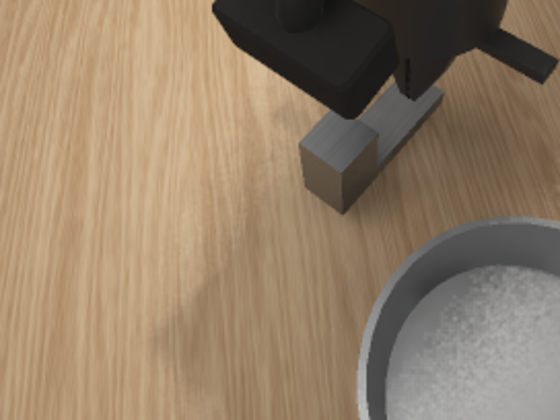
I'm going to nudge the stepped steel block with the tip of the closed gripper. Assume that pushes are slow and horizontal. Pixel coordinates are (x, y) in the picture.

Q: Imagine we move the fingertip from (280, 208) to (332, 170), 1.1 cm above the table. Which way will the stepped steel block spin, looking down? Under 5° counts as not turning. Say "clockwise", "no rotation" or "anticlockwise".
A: no rotation
